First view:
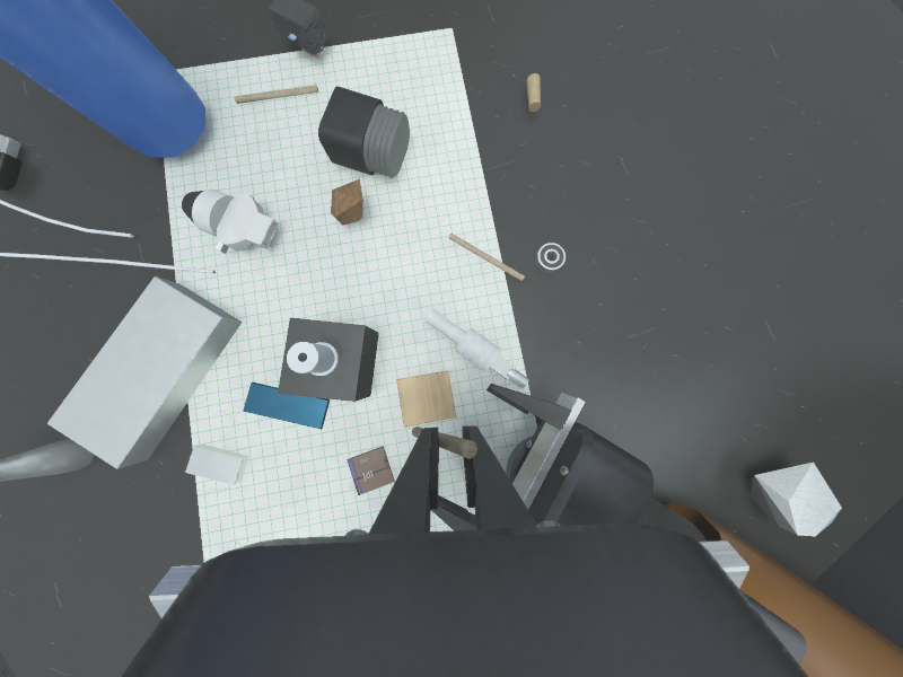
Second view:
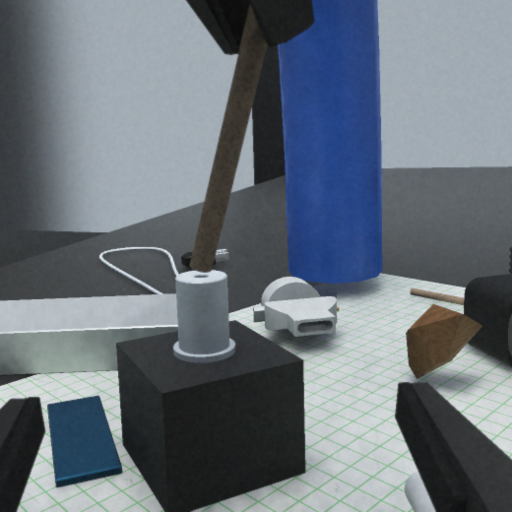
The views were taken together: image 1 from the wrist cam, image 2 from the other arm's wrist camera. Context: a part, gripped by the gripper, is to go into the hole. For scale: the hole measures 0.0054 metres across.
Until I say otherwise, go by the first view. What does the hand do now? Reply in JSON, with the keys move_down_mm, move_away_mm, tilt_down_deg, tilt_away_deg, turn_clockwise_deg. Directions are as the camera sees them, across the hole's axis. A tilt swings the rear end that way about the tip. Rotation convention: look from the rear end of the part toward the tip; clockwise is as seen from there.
{"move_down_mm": -53.7, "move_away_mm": 58.8, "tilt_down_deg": 2, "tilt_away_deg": 19, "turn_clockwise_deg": 0}
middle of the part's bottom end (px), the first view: (416, 431)
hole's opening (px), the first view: (302, 357)
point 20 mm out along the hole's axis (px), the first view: (284, 355)
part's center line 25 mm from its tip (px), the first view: (429, 436)
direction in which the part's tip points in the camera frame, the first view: [-0.32, 0.21, 0.92]
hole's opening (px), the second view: (201, 275)
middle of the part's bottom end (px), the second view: (200, 267)
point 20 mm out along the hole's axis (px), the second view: (198, 220)
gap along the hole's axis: 21.4 mm
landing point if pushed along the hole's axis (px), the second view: (204, 359)
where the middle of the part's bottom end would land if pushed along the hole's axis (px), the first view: (420, 424)
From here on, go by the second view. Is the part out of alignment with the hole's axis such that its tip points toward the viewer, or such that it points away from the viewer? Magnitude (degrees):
13 deg away
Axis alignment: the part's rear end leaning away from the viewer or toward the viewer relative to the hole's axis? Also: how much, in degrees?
13 deg toward
